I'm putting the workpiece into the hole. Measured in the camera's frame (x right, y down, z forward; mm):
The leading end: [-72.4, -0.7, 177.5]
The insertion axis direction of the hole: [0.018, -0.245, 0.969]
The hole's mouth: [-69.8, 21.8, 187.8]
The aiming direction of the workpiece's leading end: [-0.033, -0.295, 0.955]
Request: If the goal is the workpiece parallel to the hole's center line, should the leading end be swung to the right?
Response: Yes

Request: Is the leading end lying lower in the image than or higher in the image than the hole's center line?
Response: Higher

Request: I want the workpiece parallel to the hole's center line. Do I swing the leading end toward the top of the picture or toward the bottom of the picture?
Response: Down

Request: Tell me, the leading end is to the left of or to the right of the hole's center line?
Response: Left
